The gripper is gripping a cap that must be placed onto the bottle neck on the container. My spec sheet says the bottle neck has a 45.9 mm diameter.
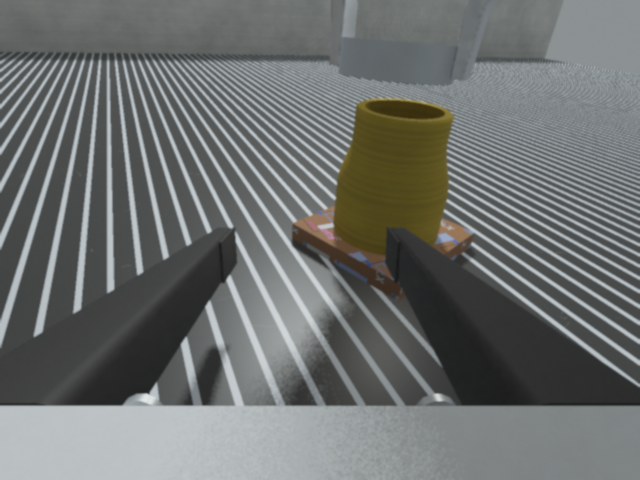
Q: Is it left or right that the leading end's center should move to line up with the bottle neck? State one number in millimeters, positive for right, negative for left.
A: +6.7
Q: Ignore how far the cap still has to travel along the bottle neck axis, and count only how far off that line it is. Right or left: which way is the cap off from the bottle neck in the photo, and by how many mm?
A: Left, 6.7 mm
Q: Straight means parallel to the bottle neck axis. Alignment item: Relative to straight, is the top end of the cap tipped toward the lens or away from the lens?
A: The top end is tipped 4° away from the lens.
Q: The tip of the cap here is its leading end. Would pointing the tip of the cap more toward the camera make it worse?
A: Yes
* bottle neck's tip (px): [404, 108]
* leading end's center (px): [394, 77]
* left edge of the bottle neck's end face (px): [358, 103]
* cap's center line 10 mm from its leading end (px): [398, 53]
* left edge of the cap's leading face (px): [339, 72]
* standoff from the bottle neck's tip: 13.2 mm
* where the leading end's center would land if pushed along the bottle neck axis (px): [390, 107]
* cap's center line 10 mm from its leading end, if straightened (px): [398, 53]
